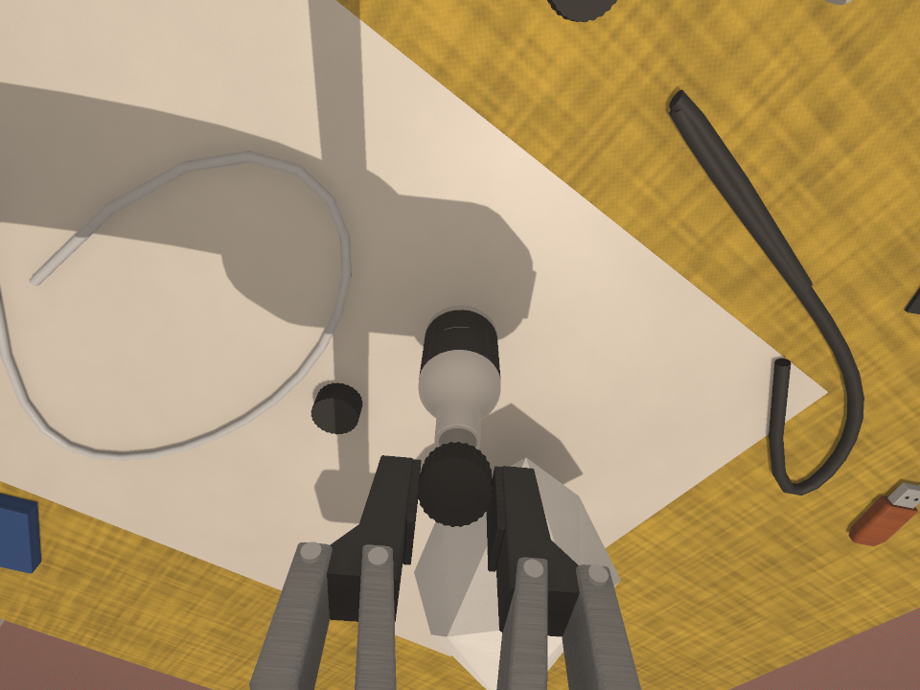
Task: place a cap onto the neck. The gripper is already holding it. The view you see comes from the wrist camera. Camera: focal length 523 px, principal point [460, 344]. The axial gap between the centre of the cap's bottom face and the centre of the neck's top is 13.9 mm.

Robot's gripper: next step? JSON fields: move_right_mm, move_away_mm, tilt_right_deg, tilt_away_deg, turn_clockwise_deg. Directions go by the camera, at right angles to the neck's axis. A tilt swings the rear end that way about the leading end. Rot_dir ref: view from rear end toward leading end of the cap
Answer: {"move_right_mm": 0.1, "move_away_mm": 0.0, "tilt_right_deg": 1, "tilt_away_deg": 21, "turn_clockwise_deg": 0}
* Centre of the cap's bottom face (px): [456, 474]
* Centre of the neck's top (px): [457, 442]
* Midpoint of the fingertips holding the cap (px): [454, 484]
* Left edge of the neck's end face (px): [434, 441]
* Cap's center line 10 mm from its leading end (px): [455, 490]
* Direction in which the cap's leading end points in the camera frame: [0.03, -0.21, 0.98]
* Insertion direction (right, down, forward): [0.02, -0.55, 0.84]
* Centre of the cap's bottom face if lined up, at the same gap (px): [456, 474]
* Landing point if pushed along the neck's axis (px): [457, 442]
